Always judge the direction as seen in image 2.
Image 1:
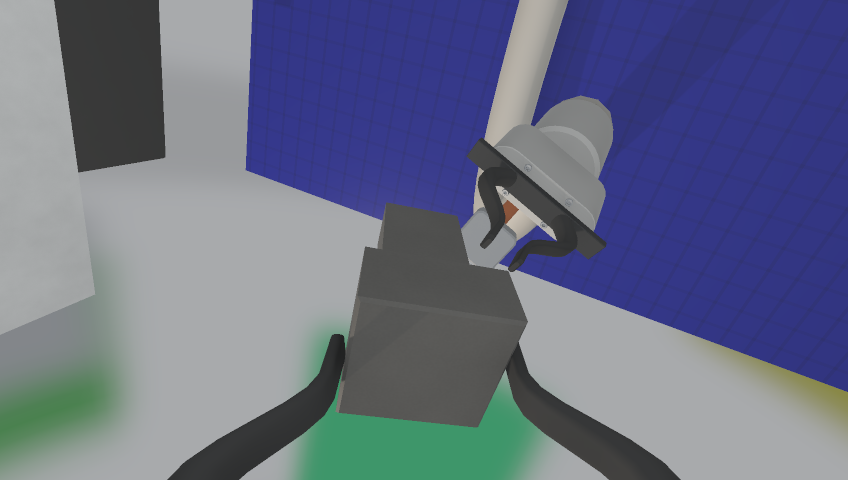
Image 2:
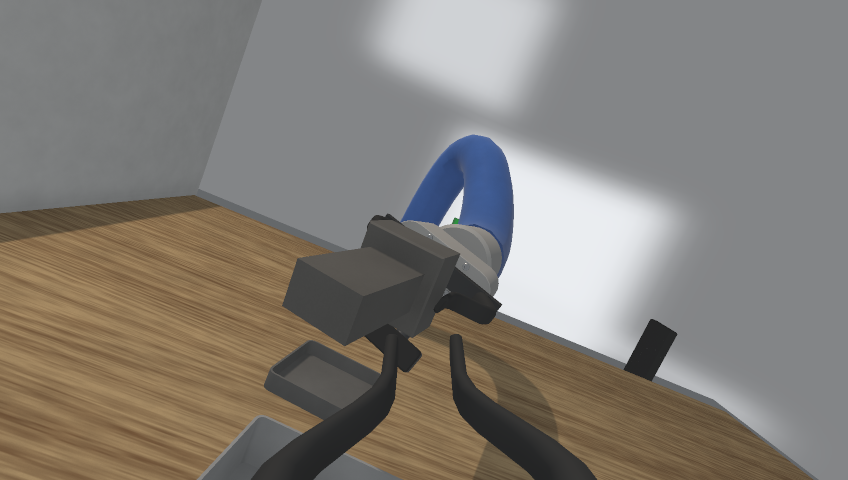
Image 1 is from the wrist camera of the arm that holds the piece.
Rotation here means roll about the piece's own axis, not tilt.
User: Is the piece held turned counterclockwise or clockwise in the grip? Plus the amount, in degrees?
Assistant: Counterclockwise, 13 degrees
